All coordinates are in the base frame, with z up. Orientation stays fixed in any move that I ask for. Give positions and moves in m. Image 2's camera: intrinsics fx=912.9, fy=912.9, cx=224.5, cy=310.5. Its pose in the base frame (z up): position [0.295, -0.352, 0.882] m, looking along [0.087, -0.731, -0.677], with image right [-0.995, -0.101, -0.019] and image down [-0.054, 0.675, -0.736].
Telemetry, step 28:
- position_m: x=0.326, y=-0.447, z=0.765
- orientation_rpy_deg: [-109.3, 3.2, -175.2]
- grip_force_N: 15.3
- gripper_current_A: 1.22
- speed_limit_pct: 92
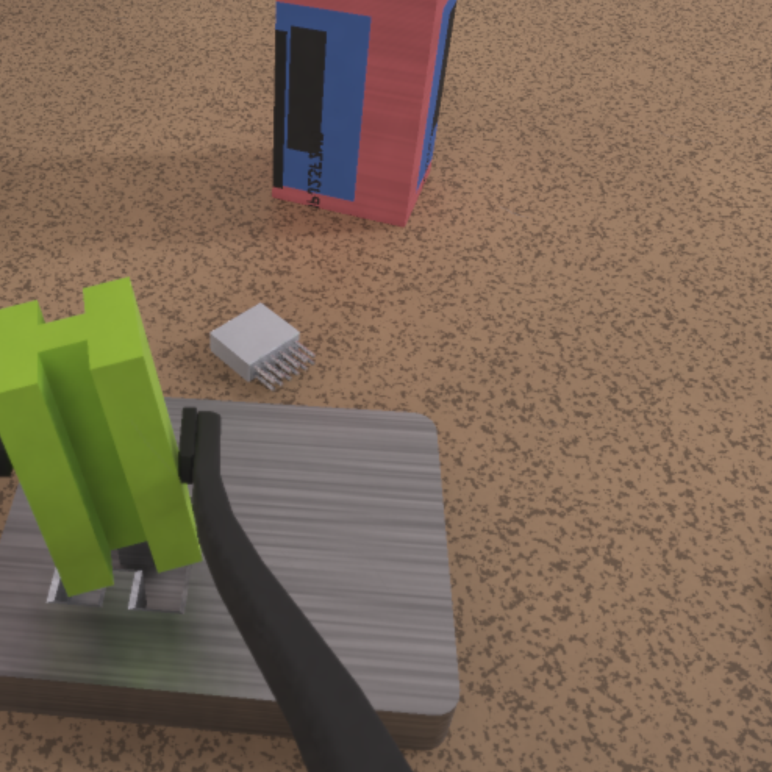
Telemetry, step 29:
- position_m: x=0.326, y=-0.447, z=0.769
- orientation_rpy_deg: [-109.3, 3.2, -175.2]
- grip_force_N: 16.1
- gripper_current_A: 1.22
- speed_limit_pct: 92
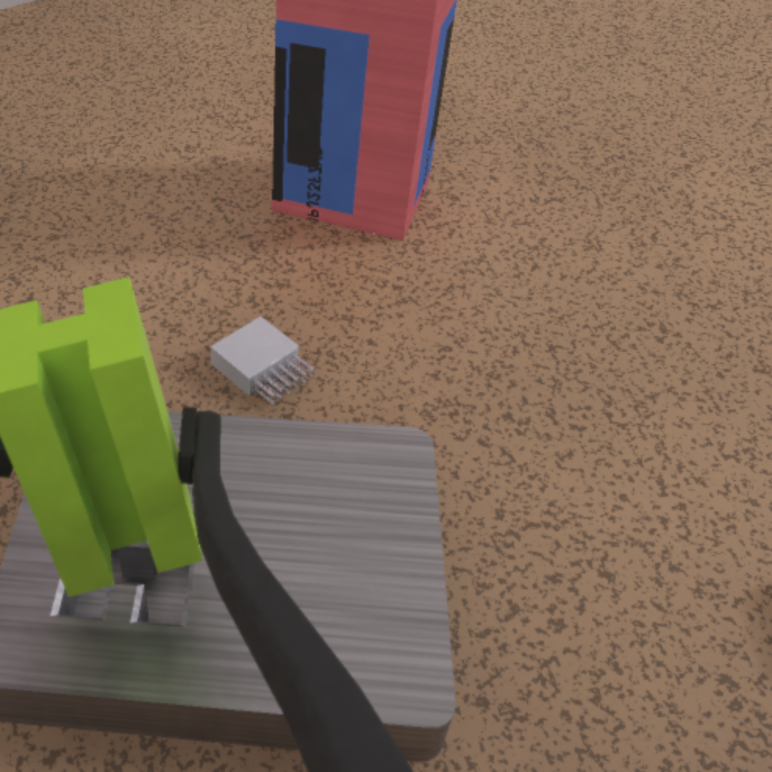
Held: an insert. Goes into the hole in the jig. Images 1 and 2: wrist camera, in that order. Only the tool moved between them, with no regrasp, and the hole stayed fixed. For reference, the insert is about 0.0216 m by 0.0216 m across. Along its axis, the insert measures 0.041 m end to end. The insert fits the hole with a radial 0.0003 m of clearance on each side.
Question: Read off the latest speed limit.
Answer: 92%
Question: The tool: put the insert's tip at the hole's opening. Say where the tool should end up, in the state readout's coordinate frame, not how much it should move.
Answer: x=0.329, y=-0.453, z=0.750
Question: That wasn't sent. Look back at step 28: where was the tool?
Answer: x=0.326, y=-0.447, z=0.765
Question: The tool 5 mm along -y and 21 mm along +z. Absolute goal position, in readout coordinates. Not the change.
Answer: x=0.326, y=-0.452, z=0.790
